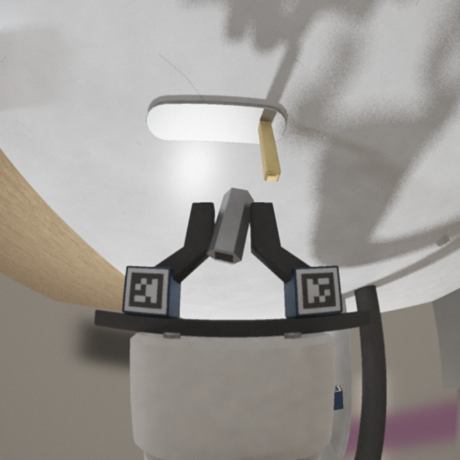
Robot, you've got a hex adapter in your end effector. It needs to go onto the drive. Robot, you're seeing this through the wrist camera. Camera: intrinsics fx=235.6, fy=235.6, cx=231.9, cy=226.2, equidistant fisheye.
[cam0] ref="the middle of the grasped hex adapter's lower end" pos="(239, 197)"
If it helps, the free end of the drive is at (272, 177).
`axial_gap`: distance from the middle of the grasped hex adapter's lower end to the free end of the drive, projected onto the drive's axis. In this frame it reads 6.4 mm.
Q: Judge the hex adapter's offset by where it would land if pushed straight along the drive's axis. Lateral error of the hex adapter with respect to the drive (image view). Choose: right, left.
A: Left
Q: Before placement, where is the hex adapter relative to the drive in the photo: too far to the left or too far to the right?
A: It's too far to the left.
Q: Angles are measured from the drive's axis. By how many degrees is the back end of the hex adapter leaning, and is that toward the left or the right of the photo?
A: 12°, toward the left.
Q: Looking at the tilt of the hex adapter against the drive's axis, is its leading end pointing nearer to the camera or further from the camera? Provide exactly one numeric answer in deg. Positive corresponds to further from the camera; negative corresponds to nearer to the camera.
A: +3
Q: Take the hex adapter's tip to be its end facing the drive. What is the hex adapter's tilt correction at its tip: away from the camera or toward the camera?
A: The tip needs 3° toward the camera.
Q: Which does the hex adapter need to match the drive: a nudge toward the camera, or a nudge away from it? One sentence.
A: It needs a nudge toward the camera.
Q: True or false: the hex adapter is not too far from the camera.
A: False
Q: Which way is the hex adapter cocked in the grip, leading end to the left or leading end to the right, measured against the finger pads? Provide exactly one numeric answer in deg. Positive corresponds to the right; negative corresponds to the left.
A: +12
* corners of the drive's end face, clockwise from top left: (267, 173), (280, 174), (277, 182), (265, 181)
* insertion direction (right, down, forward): [0.00, -0.86, 0.51]
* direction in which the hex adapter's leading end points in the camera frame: [0.21, -0.83, 0.52]
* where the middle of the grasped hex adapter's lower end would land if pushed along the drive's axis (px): (238, 185)
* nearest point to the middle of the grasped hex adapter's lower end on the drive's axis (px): (274, 189)
